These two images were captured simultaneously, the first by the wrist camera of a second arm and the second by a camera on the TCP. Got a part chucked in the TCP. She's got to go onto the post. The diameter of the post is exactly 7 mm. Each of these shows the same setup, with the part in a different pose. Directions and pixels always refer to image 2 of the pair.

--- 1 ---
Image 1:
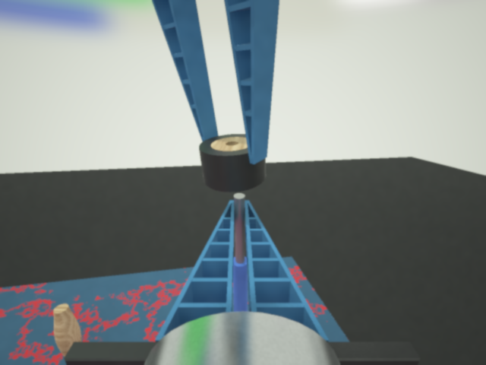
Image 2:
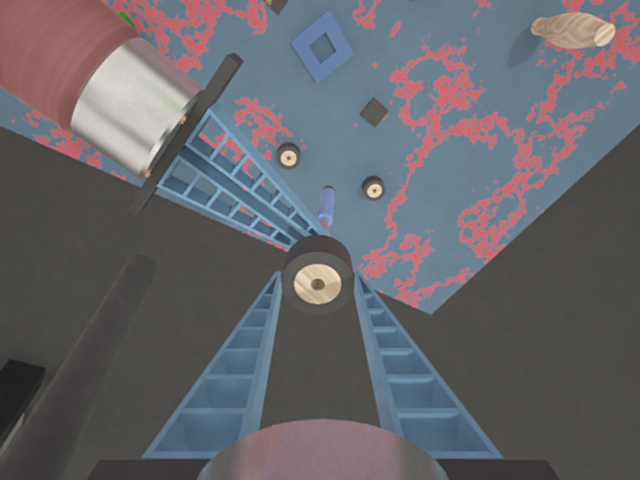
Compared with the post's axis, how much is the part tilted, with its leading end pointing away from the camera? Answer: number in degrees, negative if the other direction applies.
2.0

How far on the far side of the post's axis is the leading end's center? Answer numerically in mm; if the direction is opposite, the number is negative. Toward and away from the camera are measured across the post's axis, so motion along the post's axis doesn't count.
-3

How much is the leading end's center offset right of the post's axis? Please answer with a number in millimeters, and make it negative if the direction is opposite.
0

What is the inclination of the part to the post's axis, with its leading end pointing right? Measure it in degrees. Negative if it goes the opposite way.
-2.6
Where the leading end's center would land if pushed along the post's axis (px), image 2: (320, 252)
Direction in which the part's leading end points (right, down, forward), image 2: [0.03, -0.46, 0.89]
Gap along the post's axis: 14 mm

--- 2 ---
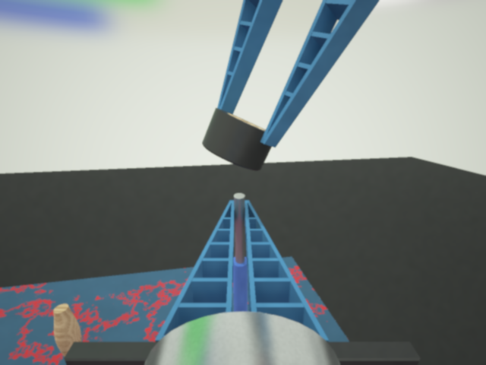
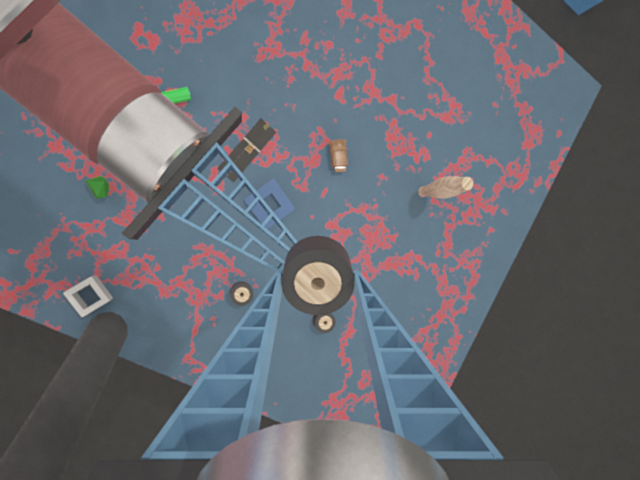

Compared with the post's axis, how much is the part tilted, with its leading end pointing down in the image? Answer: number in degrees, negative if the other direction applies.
-26.1

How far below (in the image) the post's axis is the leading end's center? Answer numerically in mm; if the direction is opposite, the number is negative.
-4

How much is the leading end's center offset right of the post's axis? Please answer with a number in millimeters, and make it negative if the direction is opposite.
2

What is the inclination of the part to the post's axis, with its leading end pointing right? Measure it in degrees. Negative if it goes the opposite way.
6.6
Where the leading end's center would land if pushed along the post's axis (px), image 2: (311, 267)
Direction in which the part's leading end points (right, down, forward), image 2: [0.00, -0.38, 0.92]
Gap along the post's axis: 27 mm
